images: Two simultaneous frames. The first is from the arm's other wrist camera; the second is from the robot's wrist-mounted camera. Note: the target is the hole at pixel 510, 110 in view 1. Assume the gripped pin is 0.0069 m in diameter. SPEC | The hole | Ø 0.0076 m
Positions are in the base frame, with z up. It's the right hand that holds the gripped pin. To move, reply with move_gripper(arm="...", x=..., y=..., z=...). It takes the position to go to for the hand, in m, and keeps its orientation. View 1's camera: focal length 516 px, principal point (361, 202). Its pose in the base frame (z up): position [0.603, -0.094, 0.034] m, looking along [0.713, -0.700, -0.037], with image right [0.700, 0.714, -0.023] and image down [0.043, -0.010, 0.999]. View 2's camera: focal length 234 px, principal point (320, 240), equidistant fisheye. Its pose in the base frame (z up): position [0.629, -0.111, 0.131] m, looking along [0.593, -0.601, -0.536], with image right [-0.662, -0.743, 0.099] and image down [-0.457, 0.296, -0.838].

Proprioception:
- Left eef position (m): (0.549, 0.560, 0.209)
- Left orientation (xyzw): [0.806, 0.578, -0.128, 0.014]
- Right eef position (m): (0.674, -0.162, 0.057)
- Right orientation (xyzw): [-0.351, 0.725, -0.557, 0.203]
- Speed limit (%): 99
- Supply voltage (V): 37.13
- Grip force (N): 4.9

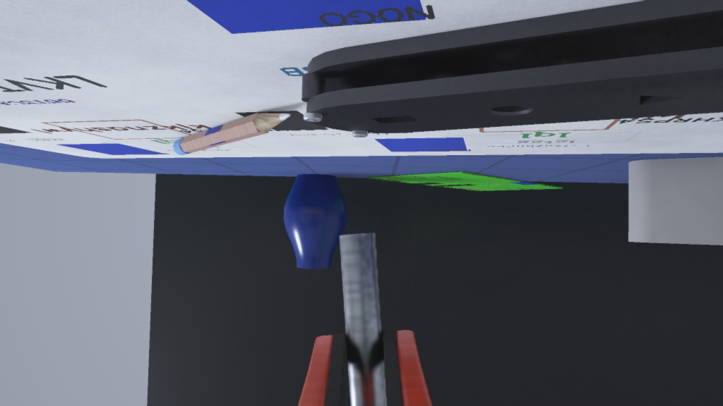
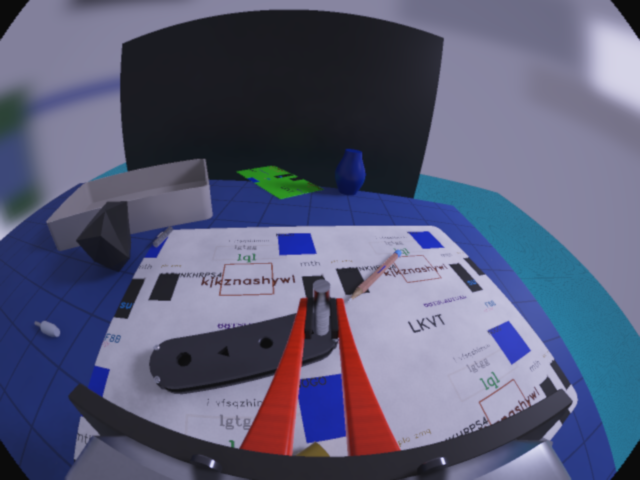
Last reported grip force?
4.9 N

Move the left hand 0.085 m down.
move_gripper(arm="left", x=0.549, y=0.560, z=0.124)

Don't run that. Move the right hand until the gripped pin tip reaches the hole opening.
move_gripper(arm="right", x=0.697, y=-0.143, z=0.032)
